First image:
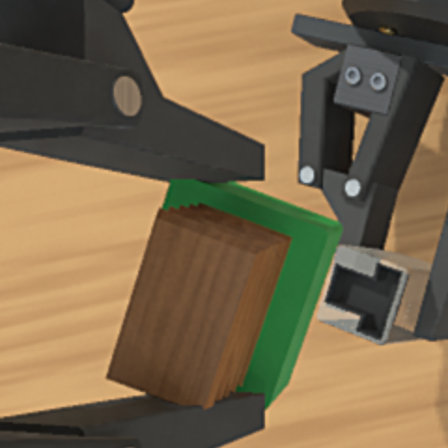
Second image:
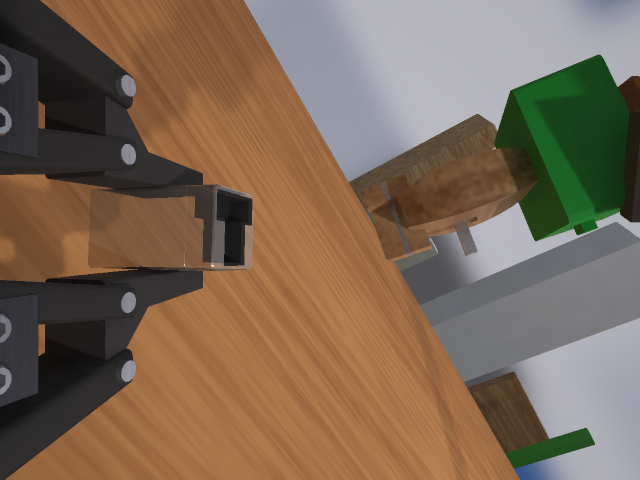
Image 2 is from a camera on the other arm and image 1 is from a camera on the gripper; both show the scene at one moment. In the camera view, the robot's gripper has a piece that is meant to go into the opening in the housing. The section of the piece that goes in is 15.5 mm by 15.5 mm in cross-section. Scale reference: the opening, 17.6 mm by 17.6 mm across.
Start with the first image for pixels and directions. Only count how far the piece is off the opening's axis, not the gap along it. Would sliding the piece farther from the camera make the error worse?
No
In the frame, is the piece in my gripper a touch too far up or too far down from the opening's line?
up
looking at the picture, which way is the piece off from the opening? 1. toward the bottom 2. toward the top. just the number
2
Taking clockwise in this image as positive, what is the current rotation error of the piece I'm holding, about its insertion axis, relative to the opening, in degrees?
+3°
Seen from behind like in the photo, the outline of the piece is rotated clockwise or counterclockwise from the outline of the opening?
clockwise
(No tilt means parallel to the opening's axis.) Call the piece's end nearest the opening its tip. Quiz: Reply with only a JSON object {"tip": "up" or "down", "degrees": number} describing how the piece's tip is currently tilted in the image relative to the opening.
{"tip": "up", "degrees": 8}
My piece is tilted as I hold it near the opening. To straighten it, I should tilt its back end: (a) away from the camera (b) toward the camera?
a
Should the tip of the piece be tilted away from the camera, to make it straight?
No
